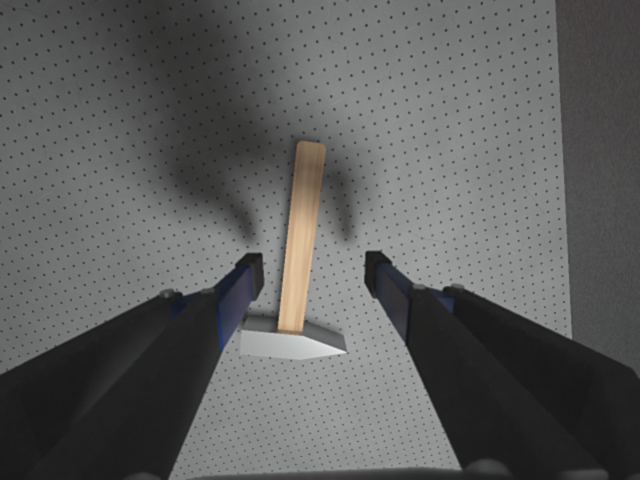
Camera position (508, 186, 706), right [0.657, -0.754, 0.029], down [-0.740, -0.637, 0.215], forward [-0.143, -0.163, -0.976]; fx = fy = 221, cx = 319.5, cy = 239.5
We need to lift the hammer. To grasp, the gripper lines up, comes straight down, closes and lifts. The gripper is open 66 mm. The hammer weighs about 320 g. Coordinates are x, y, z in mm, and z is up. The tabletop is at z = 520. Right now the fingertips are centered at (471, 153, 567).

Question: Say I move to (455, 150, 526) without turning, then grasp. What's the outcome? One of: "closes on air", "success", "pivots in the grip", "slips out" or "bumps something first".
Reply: success
